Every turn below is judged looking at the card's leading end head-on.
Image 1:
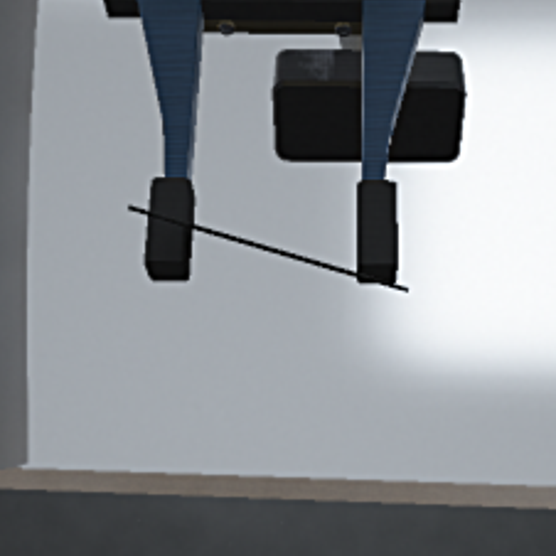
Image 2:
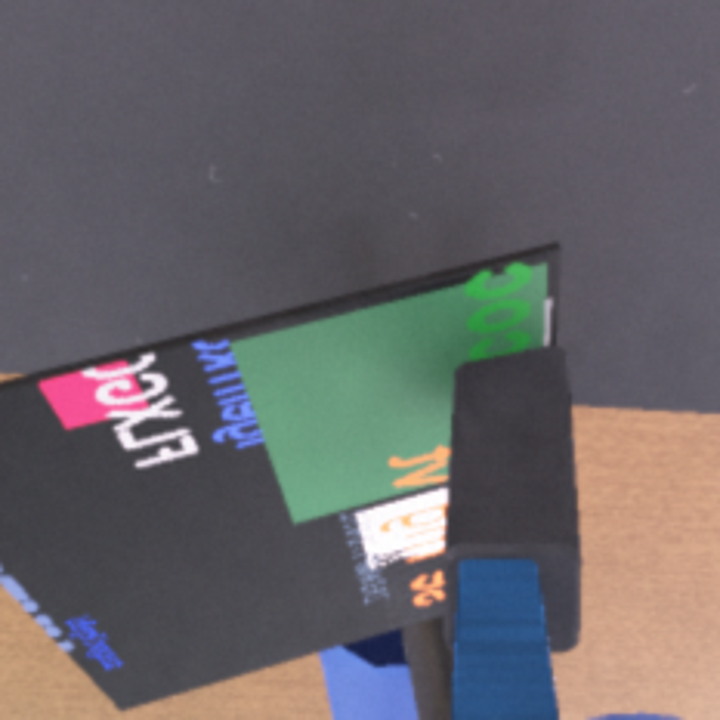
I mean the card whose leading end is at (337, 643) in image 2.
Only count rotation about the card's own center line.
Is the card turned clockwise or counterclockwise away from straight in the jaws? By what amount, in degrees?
16° clockwise

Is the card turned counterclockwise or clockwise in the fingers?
Clockwise
